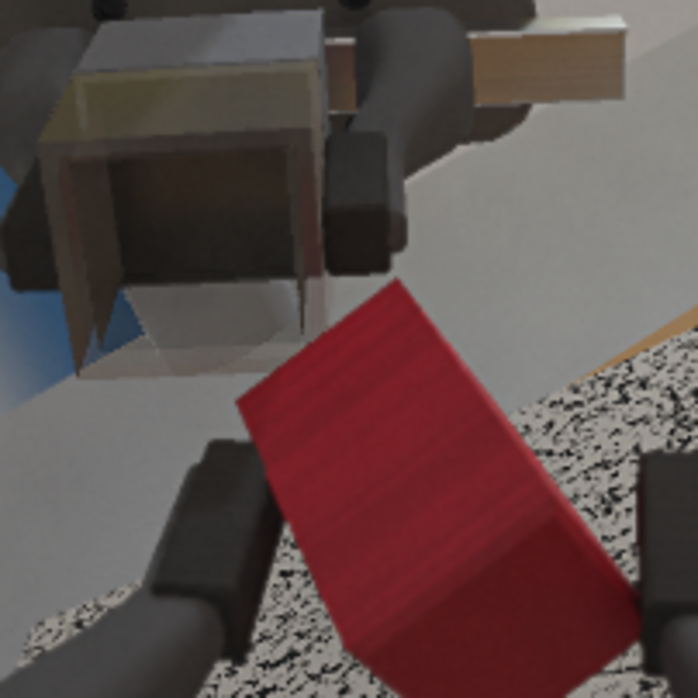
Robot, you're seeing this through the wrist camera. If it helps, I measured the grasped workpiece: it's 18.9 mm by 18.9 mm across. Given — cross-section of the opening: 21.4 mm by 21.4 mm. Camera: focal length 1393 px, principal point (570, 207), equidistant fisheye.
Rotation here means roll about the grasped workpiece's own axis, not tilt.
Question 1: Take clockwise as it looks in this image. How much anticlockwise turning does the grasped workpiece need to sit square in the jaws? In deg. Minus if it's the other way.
-30
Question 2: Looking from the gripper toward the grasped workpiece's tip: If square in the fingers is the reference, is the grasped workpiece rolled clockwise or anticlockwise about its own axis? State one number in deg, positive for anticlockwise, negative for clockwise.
30
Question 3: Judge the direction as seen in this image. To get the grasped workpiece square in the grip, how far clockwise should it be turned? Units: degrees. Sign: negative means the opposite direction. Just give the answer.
30
